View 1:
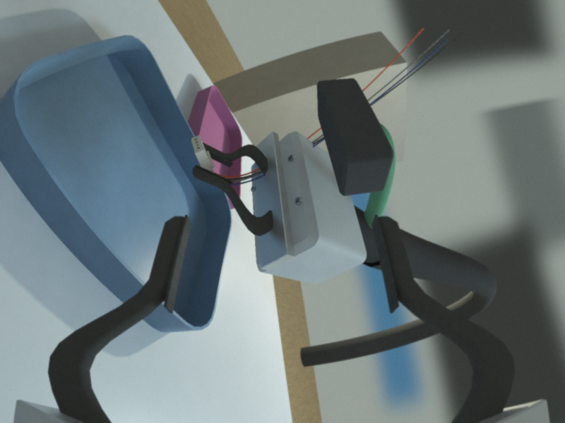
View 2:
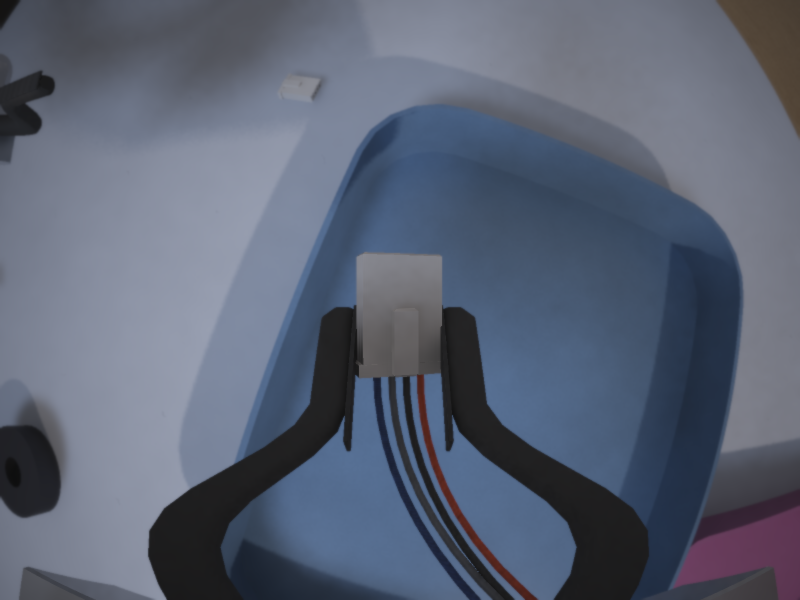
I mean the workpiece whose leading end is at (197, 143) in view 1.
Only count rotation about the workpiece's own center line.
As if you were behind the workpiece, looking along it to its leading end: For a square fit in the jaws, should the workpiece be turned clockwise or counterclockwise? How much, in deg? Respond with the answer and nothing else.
Counterclockwise, 17°
